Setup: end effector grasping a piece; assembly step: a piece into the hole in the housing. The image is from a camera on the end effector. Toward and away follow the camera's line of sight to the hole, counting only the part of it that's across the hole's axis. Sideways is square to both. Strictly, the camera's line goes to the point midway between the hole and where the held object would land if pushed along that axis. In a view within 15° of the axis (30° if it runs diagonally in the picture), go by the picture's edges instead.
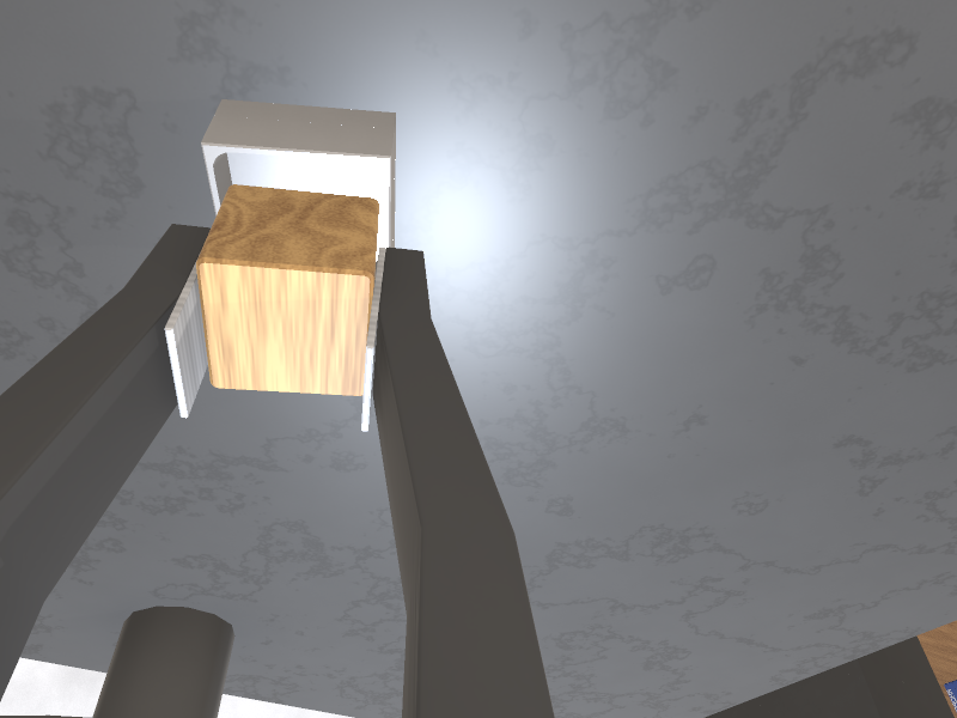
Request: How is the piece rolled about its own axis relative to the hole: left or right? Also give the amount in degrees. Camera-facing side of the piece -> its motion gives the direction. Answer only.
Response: right, 3°
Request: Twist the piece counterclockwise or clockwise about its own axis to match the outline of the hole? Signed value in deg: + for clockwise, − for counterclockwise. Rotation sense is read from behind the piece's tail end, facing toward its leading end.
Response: -3
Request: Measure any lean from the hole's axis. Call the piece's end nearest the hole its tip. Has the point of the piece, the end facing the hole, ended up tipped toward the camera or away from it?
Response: Away from it
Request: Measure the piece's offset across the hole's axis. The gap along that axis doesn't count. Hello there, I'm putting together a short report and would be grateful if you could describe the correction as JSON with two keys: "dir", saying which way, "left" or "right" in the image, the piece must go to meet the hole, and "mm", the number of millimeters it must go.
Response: {"dir": "left", "mm": 1.6}
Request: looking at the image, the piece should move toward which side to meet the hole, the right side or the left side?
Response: the left side
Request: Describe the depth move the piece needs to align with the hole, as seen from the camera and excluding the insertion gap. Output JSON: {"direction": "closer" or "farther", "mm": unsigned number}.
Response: {"direction": "farther", "mm": 1.3}
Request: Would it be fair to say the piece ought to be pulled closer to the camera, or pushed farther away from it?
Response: pushed
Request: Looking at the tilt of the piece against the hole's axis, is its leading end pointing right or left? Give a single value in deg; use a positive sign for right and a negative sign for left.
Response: 0
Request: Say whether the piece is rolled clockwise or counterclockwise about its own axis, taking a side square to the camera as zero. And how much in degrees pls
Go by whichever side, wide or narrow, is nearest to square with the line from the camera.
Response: counterclockwise, 11°
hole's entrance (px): (304, 227)
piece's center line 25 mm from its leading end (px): (291, 320)
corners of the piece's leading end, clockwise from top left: (231, 185), (376, 199), (369, 311), (240, 302)
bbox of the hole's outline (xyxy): [209, 150, 383, 291]
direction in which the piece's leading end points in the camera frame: [-0.08, -0.64, 0.77]
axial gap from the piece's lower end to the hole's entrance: 10.9 mm
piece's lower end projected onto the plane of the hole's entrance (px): (312, 224)
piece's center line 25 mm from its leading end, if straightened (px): (287, 330)
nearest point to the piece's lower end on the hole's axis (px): (297, 255)
